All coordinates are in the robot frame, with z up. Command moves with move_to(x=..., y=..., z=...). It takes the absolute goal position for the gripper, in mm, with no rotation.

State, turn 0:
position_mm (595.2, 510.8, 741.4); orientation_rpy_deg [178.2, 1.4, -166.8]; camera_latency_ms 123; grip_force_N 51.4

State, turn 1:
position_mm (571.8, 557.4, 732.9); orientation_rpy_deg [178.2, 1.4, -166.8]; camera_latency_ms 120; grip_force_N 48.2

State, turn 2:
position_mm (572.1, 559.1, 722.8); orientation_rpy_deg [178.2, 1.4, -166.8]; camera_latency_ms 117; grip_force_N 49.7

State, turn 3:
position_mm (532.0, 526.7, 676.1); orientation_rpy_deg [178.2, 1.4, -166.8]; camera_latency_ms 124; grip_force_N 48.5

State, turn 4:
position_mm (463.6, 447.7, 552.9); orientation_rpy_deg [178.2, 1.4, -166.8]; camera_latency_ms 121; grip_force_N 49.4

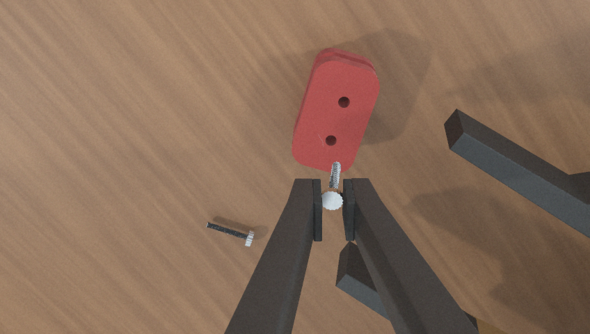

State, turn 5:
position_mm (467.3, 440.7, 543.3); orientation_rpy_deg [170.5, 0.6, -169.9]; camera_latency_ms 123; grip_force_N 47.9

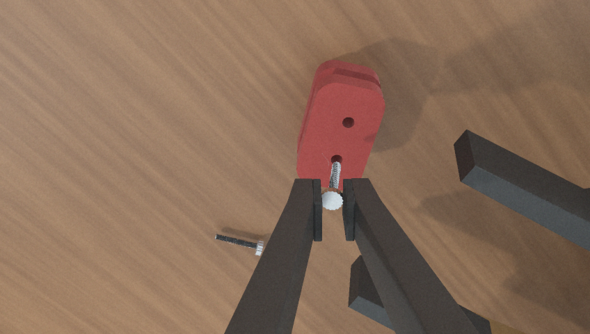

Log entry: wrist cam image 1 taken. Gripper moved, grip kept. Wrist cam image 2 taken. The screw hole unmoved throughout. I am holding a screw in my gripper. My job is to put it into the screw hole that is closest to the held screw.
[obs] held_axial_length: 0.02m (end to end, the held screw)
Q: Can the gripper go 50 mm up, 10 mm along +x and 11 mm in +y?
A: move_to(x=477.3, y=451.7, z=593.3)
